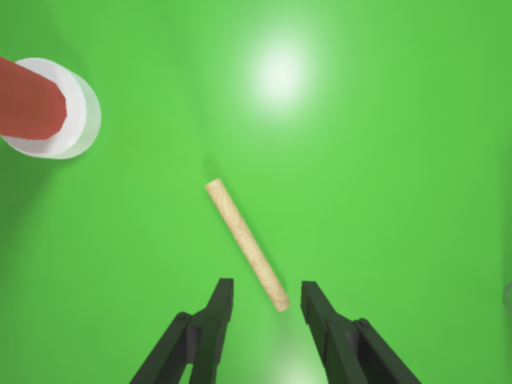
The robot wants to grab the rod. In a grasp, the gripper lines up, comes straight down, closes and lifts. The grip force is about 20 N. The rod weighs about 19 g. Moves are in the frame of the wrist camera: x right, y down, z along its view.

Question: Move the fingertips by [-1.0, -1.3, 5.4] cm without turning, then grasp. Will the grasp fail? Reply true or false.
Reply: true

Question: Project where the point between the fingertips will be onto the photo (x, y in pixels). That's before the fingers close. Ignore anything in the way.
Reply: [254, 251]
